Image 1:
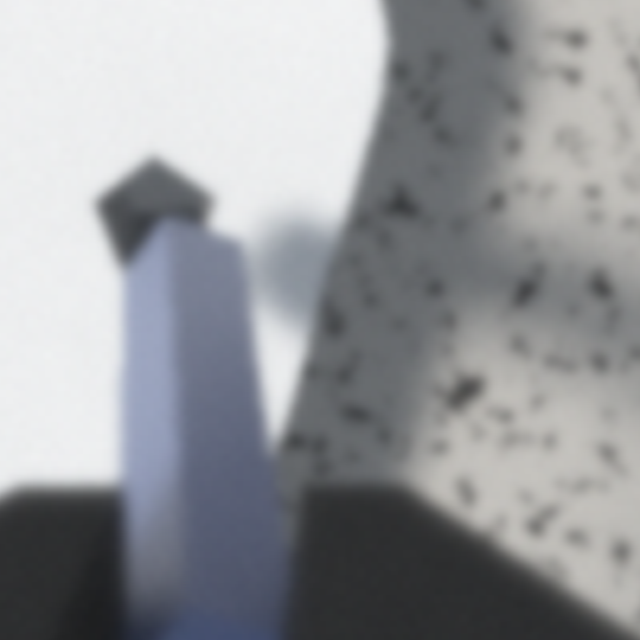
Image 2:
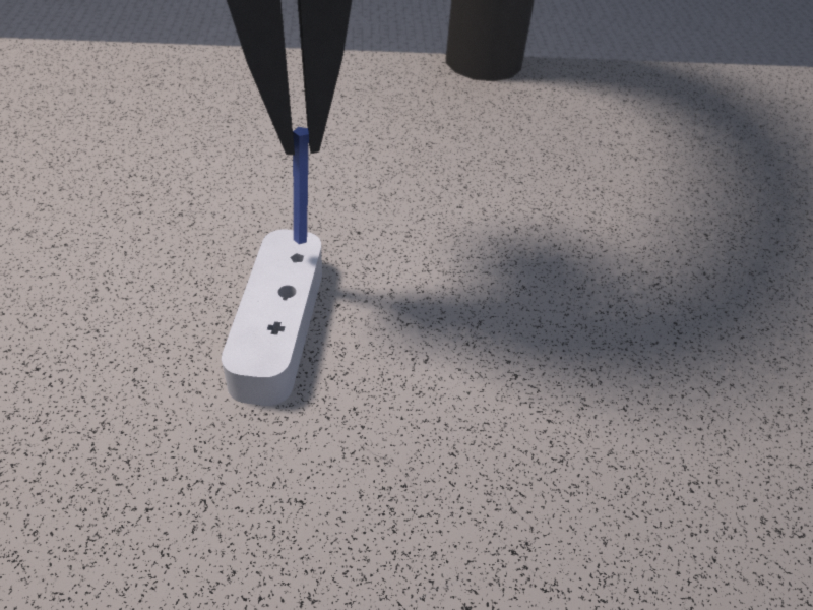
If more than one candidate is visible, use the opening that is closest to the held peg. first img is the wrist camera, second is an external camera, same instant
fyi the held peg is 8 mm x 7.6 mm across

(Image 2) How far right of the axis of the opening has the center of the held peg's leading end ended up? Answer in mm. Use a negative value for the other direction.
2.6
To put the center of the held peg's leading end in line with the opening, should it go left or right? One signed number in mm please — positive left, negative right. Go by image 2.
2.6
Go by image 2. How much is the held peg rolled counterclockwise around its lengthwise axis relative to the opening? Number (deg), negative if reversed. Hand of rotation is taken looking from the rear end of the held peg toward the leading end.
16
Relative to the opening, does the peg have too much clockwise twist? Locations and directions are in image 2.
No.
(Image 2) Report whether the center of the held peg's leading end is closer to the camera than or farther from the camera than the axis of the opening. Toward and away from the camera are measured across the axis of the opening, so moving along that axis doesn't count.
Closer
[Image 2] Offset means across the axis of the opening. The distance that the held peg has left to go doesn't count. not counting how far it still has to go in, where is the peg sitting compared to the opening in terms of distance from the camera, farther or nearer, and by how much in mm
nearer, 0.7 mm
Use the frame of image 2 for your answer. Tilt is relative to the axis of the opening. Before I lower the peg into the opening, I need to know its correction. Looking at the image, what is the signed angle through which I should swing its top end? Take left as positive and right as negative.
3°
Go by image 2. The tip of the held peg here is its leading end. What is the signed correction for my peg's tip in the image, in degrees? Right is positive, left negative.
3°
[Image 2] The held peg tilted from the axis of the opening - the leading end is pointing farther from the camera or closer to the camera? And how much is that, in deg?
Farther, 2°
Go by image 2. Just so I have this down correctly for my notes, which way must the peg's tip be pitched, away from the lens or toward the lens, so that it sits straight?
Toward
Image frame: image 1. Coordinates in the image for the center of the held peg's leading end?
(188, 278)
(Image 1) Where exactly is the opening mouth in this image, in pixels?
(156, 219)
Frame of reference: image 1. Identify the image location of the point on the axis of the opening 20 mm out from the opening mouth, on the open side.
(142, 282)
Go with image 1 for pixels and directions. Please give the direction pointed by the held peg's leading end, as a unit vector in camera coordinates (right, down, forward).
[-0.07, -0.27, 0.96]
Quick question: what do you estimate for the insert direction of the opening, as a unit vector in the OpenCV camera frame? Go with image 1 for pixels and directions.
[-0.02, -0.24, 0.97]
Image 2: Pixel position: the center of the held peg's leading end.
(300, 239)
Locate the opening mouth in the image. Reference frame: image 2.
(297, 258)
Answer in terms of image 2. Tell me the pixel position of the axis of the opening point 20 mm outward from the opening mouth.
(295, 232)
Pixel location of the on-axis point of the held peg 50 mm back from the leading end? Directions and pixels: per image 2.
(301, 168)
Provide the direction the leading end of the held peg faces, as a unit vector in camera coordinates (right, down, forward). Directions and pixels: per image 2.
[-0.12, 0.66, 0.74]
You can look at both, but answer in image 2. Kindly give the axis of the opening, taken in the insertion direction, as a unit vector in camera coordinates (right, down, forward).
[-0.06, 0.68, 0.73]
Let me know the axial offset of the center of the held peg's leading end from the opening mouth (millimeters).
14.9 mm
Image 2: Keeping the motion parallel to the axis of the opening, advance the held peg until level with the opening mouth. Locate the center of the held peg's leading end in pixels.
(301, 258)
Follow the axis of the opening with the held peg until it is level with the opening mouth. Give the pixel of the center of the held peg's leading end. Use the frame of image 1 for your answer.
(195, 231)
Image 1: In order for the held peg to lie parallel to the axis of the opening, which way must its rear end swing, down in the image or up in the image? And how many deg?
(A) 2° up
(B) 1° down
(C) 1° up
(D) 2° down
A
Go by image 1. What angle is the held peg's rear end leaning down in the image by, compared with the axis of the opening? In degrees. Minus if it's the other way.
2
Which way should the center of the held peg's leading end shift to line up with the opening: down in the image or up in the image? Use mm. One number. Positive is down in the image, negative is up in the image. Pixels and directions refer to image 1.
-0.8
